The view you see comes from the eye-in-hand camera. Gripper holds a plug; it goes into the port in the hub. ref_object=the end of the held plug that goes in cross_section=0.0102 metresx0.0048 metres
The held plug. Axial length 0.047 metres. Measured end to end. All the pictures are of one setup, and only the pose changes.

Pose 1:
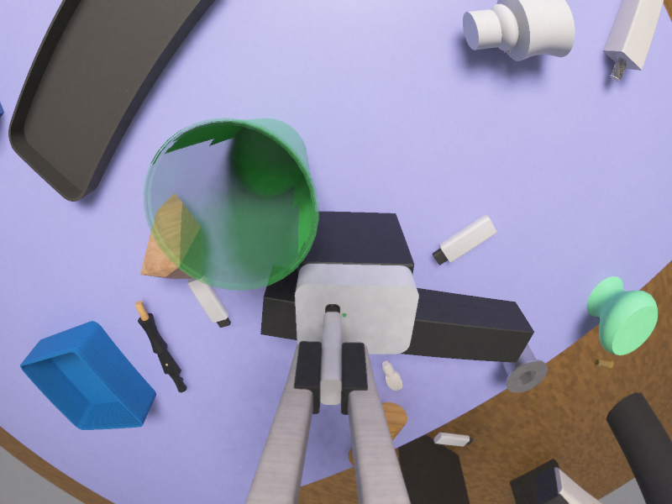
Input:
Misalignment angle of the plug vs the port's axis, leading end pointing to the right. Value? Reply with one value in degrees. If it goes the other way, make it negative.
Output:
0
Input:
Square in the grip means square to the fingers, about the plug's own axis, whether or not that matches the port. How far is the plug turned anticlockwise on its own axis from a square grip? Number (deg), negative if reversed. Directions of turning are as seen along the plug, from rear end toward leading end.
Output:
0
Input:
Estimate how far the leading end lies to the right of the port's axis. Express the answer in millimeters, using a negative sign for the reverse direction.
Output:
0.0
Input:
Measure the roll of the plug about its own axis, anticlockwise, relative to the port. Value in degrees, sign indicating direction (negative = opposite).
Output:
0
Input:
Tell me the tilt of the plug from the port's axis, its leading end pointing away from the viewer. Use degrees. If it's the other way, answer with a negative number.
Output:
0
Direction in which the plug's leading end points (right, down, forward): [0.01, -0.47, 0.88]

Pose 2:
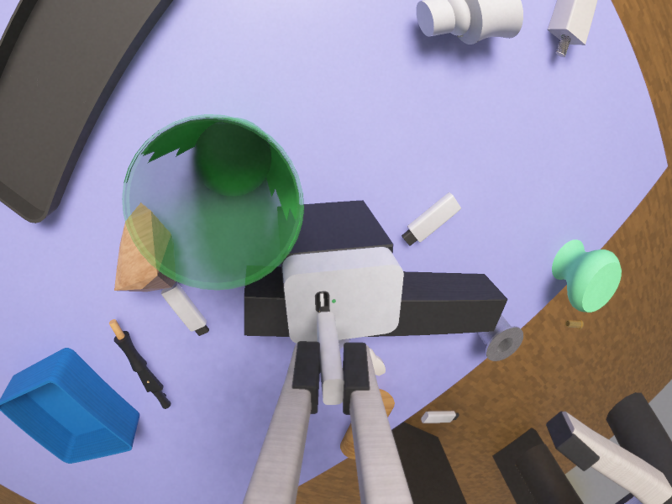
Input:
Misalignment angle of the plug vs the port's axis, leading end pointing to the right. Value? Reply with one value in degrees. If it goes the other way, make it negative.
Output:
4
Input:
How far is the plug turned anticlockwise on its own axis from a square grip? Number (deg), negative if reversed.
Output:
0
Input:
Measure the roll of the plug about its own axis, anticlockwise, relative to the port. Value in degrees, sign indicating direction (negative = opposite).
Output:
-2
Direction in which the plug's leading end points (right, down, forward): [-0.09, -0.47, 0.88]

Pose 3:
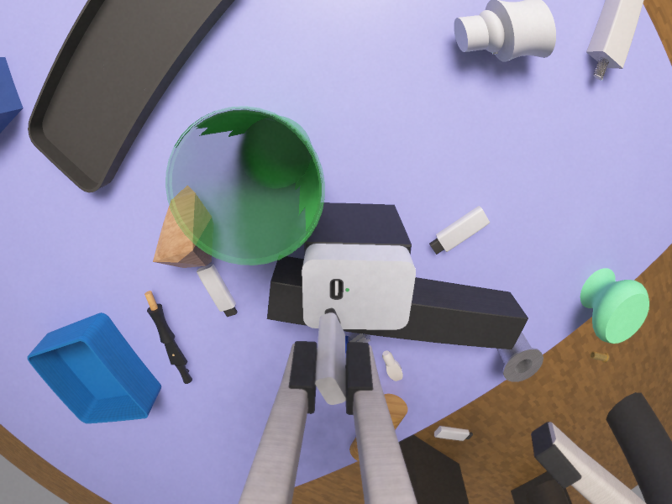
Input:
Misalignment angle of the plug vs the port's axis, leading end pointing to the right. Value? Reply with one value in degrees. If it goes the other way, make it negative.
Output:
0
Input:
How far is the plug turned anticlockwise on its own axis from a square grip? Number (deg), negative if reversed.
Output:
22
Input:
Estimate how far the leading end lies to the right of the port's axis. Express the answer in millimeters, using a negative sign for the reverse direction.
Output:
-1.6
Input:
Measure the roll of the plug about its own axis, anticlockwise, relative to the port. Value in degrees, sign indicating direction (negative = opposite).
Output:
22
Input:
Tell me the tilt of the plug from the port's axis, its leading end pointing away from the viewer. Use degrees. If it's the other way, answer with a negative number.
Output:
0
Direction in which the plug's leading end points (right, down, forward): [0.01, -0.44, 0.90]
